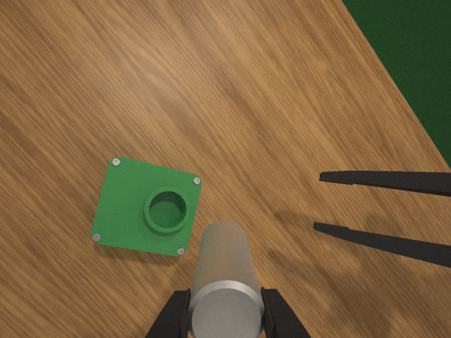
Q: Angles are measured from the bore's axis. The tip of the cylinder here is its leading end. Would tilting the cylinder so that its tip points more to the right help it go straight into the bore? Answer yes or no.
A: no
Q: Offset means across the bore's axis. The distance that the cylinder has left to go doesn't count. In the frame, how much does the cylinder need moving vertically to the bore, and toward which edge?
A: 15.5 mm, toward the top edge
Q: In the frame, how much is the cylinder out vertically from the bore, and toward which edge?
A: 15.5 mm, toward the bottom edge
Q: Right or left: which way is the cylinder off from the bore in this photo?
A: It's off to the right.
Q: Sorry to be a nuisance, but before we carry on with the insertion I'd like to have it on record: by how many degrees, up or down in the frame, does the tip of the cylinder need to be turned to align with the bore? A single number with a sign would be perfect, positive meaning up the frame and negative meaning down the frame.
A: -8°
